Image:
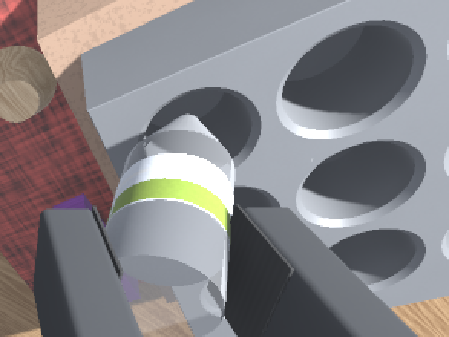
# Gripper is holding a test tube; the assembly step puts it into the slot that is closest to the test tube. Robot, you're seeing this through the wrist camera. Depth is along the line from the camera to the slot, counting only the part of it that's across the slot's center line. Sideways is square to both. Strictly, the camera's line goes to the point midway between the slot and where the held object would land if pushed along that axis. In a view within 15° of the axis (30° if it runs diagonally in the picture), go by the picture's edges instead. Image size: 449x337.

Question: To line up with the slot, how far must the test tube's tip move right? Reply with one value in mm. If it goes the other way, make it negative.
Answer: 1.3

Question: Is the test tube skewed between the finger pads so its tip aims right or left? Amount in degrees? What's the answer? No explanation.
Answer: 23° right

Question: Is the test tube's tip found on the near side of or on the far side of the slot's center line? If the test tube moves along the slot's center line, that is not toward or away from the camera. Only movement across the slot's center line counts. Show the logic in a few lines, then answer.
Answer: Tip at x=186, y=124, slot at x=197, y=140
Gap along the axis ≈ 1.1 mm
Pushed straight in, it lands at x=186, y=122
Its miss has a component of 20.3 px to the near side
Scale that way ≈ 2.68 px/mm
Offset = 20.3 / 2.68 = 7.6 mm
=> near side

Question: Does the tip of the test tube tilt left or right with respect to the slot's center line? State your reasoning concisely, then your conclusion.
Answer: Tip at x=186, y=124
50 mm back along its center line: x=165, y=238
If it were straight, that would be at x=228, y=244
The difference has a component of 56.9 px left
At about 4.64 px/mm, that's 56.9 / 4.64 = 12.3 mm
Its back end leans asin(12.3 / 50) = 14° that way, so its tip points right
=> right
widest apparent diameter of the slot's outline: 113 px
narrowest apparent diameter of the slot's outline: 81 px
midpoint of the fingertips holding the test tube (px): x=154, y=248
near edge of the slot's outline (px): x=183, y=99
